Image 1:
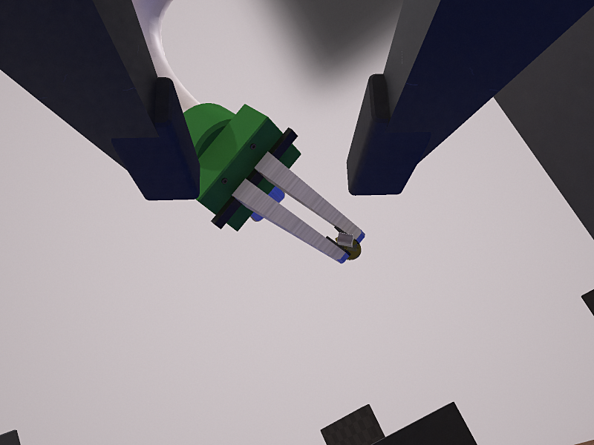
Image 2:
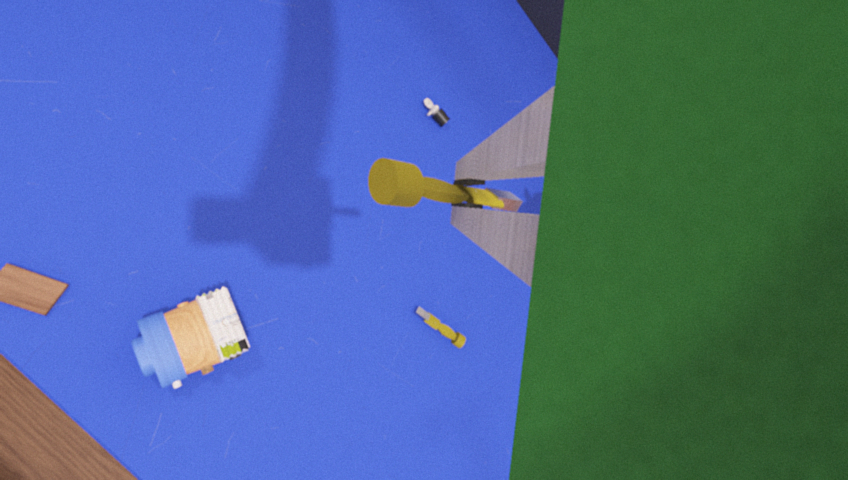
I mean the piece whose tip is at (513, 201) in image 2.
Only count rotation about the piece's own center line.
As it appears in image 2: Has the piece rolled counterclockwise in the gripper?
No
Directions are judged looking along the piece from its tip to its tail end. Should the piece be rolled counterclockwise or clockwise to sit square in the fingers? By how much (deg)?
27° clockwise
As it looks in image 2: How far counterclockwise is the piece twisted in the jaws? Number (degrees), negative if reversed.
-27
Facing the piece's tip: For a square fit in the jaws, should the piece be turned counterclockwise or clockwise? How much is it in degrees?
27° clockwise
